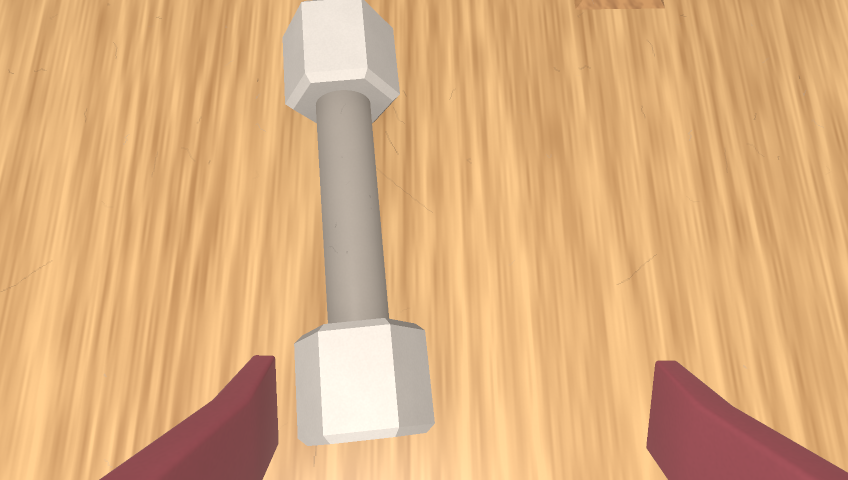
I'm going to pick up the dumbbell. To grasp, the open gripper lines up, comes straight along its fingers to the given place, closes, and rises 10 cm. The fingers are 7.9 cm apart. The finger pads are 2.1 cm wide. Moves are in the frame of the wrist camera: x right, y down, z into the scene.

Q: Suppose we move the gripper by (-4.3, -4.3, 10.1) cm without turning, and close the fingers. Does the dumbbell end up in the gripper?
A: No.

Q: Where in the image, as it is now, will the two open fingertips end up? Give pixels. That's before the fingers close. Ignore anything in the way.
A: (232, 216) and (437, 219)

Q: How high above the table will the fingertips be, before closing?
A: 3.9 cm
